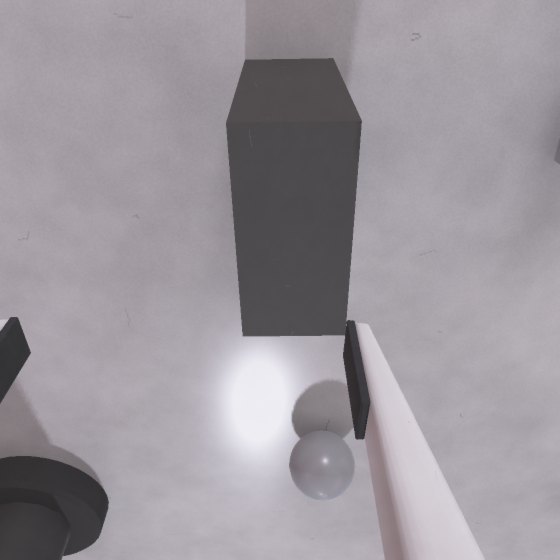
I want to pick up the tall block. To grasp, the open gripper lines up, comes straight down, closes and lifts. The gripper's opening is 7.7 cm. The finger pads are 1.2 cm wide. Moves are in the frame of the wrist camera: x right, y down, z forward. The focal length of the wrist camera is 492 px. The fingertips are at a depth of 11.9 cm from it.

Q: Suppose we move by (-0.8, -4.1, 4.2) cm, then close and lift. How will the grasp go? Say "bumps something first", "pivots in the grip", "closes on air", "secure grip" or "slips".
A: bumps something first
